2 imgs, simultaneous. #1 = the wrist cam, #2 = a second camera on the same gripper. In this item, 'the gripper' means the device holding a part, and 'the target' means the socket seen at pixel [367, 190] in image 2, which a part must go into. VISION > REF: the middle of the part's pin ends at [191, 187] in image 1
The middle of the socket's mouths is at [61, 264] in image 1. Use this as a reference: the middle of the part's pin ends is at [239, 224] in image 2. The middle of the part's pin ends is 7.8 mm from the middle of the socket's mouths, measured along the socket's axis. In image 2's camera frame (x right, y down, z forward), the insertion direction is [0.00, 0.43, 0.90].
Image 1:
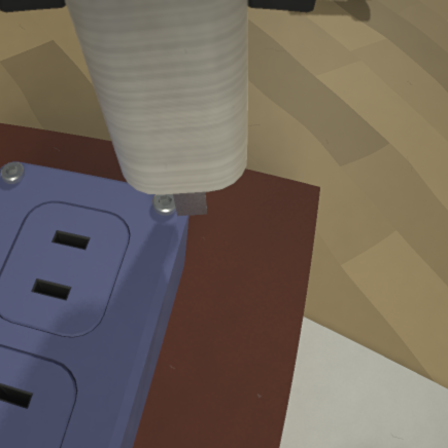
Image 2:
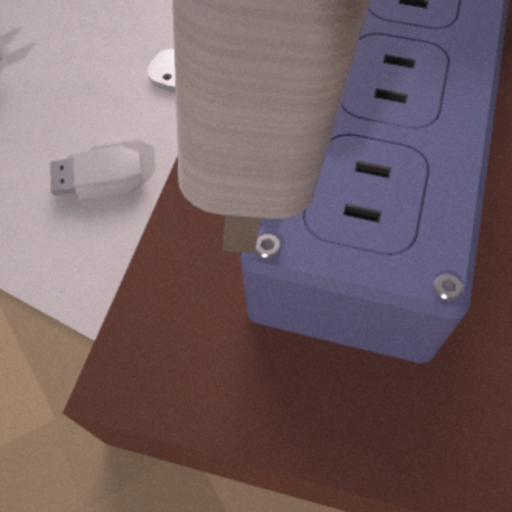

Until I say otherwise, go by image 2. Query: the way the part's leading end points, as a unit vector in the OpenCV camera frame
[-0.13, 0.48, 0.86]
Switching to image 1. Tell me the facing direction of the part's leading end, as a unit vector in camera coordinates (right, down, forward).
[0.13, 0.37, 0.92]
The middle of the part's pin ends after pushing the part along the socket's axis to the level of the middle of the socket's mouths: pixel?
[189, 208]
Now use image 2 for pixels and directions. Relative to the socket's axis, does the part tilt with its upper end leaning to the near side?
No
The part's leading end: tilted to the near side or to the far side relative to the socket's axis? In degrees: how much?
Near side, 5°
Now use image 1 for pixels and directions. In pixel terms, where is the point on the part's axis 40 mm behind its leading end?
[170, 49]
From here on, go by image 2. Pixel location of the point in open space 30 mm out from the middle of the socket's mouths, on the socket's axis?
[393, 84]
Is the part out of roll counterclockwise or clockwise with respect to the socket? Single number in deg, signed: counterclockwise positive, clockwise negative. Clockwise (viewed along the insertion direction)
15
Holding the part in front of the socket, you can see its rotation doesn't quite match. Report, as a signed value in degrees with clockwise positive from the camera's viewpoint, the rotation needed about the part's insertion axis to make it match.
+15 degrees
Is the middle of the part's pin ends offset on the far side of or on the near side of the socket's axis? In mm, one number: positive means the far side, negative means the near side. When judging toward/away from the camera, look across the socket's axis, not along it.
-17.0
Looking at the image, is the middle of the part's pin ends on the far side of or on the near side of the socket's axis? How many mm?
Near side, 17.0 mm
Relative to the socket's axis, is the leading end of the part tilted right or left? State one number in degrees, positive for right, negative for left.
-7
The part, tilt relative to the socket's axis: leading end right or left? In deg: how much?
Left, 7°
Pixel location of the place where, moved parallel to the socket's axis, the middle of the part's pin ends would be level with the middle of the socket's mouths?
[242, 245]
